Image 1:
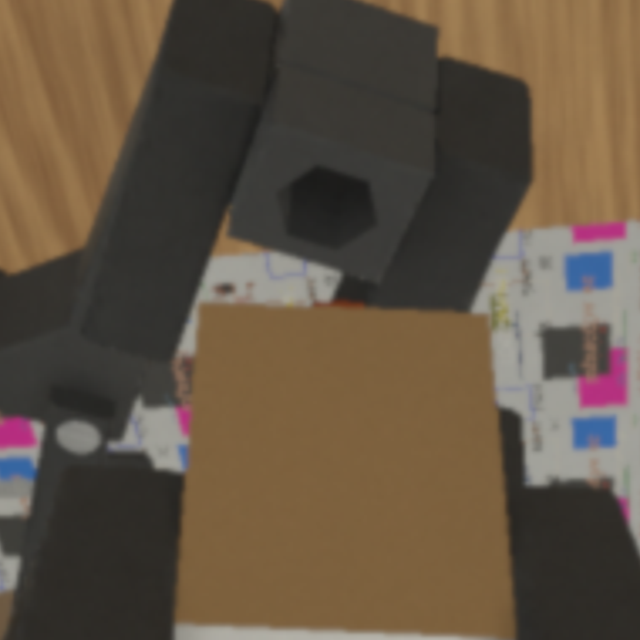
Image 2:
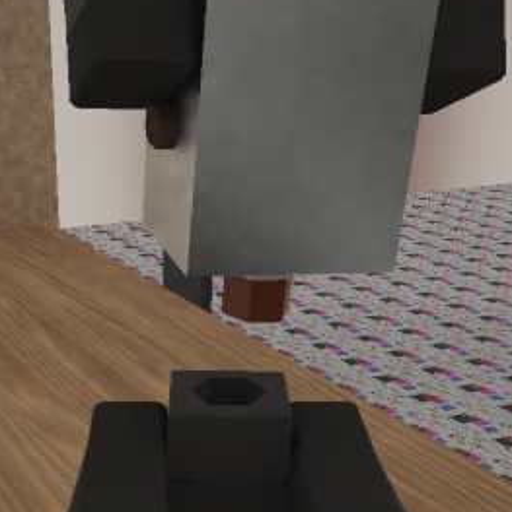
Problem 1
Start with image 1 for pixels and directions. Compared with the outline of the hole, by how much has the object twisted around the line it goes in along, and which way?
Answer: Anticlockwise, 16.0°.
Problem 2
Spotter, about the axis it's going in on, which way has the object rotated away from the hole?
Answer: Counterclockwise
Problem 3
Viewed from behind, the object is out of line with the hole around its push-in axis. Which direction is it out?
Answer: Counterclockwise
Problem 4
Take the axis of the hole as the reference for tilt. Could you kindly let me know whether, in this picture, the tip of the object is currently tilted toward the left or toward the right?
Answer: The tip is tilted toward the left.
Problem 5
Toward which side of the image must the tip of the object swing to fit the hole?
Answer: Right
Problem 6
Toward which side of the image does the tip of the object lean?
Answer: Left
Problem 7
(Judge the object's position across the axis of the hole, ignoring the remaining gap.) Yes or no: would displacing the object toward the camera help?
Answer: Yes
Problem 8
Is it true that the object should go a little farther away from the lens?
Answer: No
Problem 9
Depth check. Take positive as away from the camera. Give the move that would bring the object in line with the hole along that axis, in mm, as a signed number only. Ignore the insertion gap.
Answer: -3.9
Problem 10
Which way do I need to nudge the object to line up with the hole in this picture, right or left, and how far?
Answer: Left, 1.6 mm
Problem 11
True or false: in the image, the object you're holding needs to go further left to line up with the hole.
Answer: True
